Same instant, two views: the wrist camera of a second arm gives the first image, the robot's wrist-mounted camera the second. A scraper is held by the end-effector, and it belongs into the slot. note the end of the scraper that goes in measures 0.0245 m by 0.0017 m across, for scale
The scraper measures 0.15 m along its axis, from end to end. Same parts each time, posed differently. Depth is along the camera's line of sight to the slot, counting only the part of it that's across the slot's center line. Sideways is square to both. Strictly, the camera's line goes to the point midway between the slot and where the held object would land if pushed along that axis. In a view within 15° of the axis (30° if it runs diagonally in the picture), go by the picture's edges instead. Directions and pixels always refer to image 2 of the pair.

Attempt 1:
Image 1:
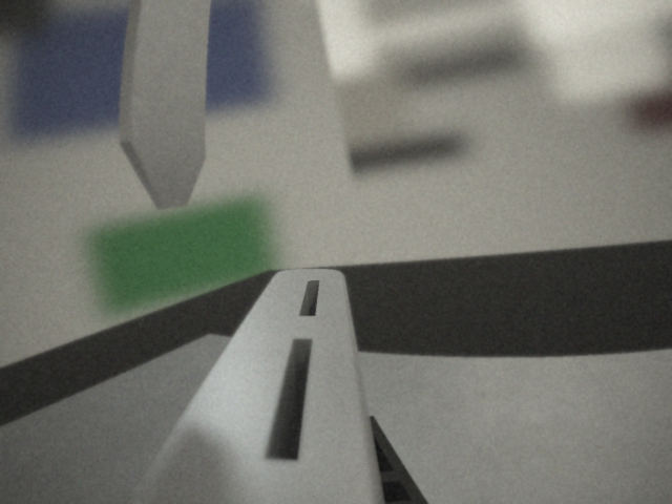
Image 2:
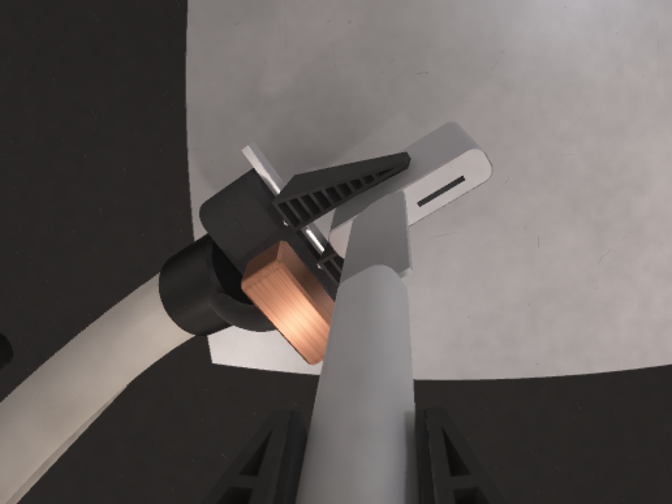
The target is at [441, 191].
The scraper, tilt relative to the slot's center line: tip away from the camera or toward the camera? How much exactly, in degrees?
away, 1°
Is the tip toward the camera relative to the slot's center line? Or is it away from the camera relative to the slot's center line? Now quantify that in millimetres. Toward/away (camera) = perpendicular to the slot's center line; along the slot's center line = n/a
toward, 9.0 mm
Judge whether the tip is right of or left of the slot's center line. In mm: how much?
left, 28.1 mm
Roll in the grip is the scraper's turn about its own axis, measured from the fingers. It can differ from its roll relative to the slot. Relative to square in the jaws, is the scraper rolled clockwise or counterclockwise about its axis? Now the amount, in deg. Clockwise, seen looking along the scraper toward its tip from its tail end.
counterclockwise, 30°
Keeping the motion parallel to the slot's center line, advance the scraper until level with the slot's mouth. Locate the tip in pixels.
[379, 185]

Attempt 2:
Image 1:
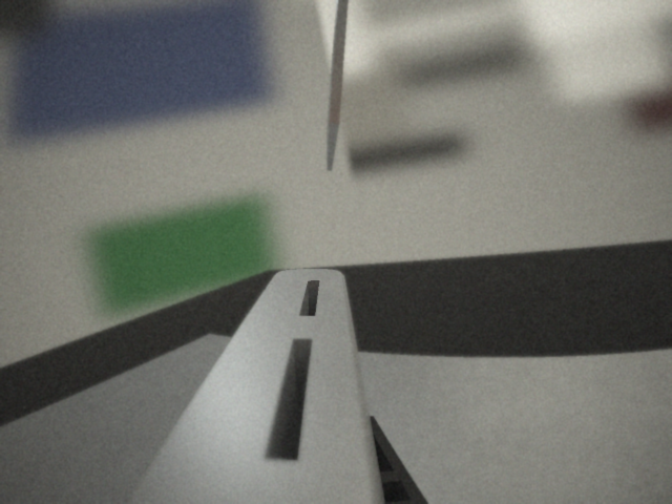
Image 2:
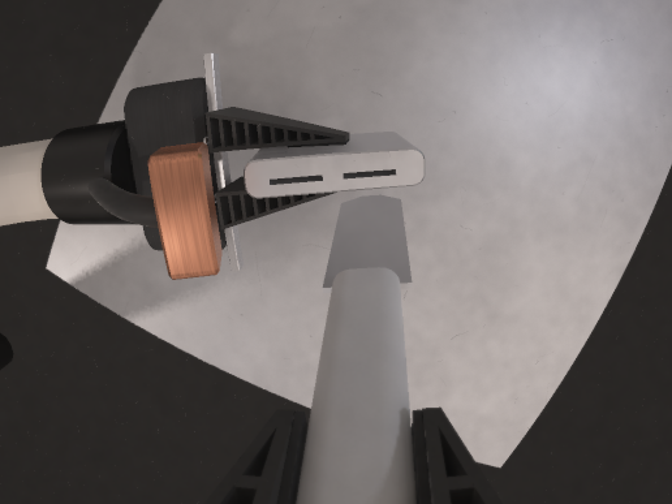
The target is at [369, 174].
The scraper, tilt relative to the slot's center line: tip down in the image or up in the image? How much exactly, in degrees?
up, 4°
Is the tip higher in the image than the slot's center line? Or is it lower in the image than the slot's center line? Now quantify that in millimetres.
lower, 4.0 mm
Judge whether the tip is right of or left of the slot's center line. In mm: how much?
left, 2.0 mm
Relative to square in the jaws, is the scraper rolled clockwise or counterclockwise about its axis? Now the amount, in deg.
counterclockwise, 2°
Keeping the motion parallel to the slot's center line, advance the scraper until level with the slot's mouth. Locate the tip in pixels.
[365, 182]

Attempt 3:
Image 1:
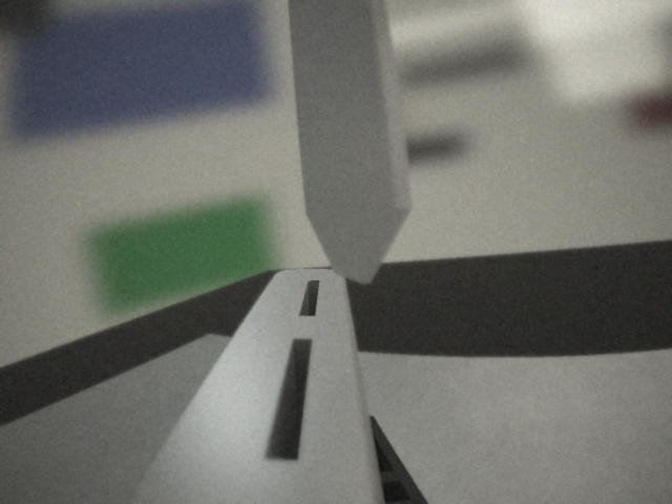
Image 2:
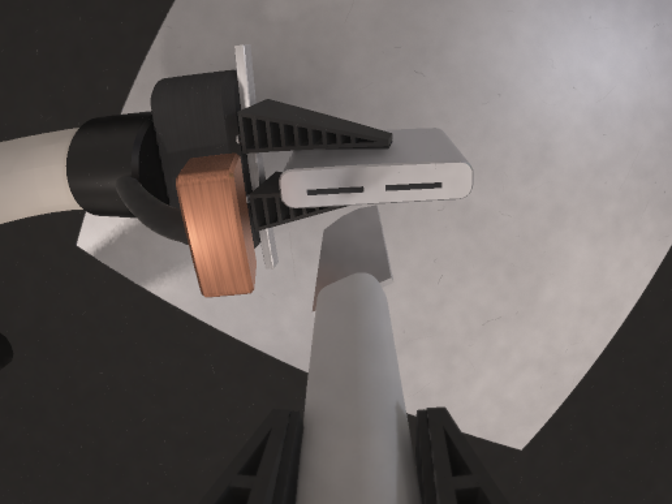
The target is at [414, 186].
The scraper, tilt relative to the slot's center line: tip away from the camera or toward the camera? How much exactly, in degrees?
away, 5°
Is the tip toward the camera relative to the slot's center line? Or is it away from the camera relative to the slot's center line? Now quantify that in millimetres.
away, 3.9 mm
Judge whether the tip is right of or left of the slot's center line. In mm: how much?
left, 29.2 mm
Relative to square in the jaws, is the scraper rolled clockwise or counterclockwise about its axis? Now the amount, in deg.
counterclockwise, 23°
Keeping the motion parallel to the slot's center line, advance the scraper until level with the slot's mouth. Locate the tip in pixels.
[351, 203]

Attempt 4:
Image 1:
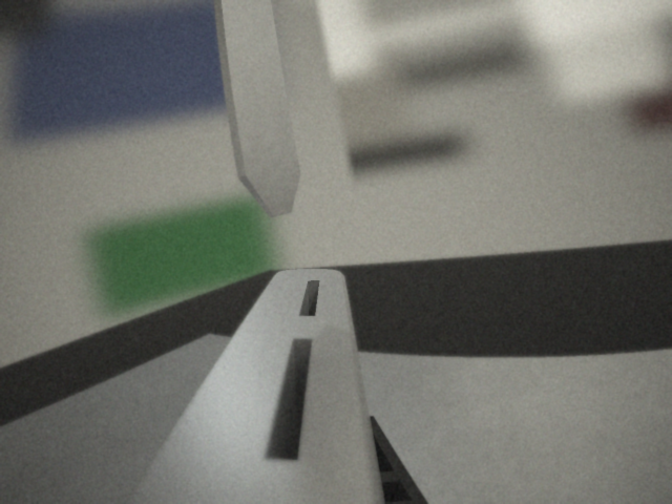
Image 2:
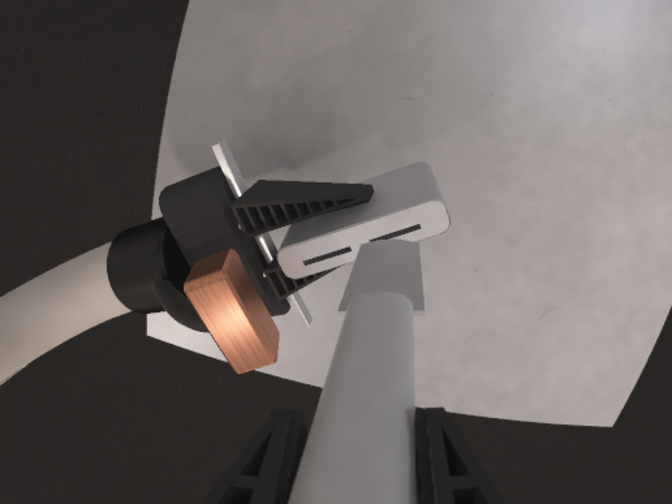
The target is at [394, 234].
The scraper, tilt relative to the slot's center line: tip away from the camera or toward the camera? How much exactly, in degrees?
away, 9°
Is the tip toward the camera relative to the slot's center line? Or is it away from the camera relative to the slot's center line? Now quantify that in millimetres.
toward, 5.2 mm
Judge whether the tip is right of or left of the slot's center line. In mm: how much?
left, 2.1 mm
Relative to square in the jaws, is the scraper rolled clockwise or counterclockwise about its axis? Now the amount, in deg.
0°
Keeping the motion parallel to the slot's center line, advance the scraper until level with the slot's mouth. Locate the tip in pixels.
[389, 224]

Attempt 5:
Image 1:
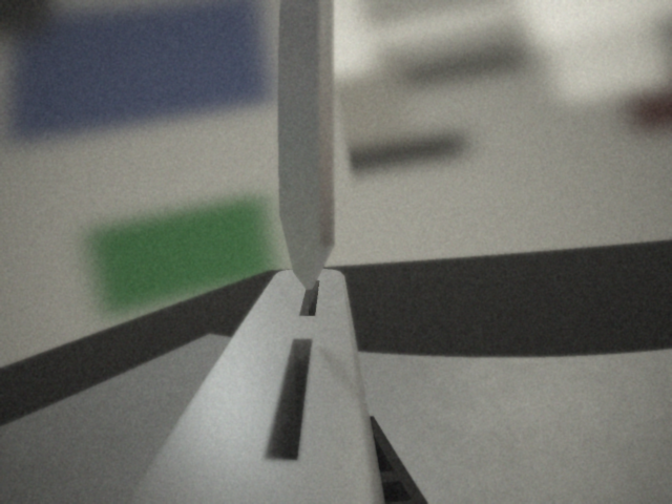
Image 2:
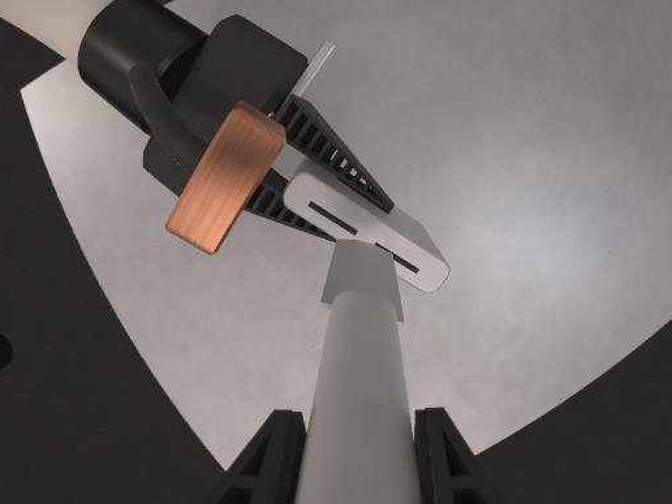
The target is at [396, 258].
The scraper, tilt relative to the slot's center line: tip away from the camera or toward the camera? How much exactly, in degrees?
away, 4°
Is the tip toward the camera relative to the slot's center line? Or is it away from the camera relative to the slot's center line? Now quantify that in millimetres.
toward, 14.8 mm
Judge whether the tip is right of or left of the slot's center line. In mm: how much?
left, 11.9 mm
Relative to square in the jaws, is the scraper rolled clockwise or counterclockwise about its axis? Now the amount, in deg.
clockwise, 19°
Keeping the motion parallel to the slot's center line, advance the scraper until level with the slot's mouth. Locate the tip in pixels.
[363, 237]

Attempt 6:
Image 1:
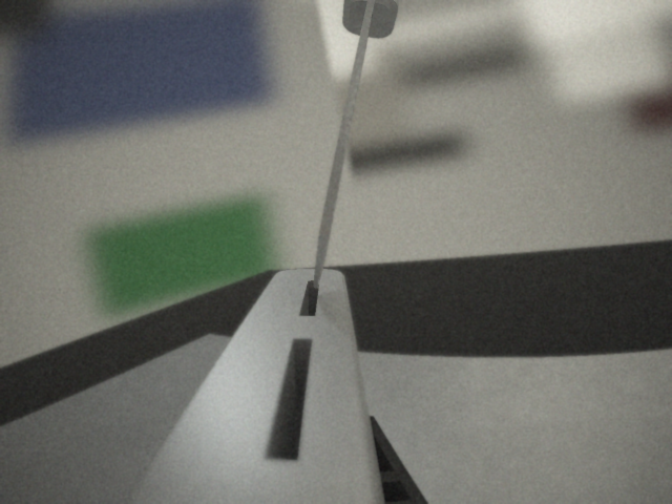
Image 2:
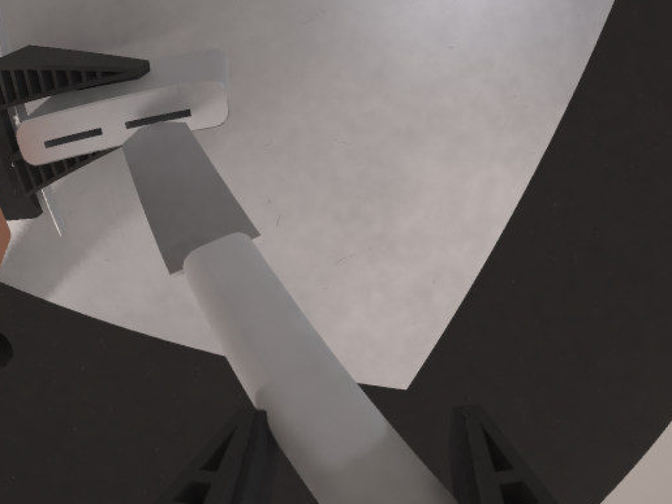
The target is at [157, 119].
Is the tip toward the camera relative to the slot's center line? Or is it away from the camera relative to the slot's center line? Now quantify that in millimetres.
away, 2.6 mm
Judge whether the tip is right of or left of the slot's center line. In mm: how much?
left, 1.7 mm
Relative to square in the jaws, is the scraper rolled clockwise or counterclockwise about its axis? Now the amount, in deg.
clockwise, 8°
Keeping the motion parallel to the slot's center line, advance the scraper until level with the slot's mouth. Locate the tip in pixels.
[150, 123]
